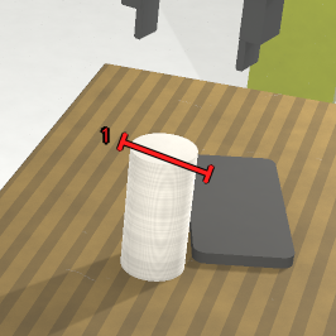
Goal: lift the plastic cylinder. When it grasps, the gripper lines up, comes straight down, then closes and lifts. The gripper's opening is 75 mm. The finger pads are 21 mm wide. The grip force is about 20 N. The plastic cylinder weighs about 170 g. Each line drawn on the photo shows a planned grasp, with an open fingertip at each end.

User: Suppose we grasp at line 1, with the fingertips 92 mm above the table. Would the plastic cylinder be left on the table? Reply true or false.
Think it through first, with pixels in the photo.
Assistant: Open fingertips: [122, 141] and [208, 174]
Way in: clear.
The fingers overlap it by 8 mm from their tips.
Width at the pads: 48 mm
Once gripped, the pads press on it head-on.
Weight: about 170 g
Center of mass: [158, 207], 2 mm horizontally from the middle of where it's gripped
The pads can hold that.
Answer: false
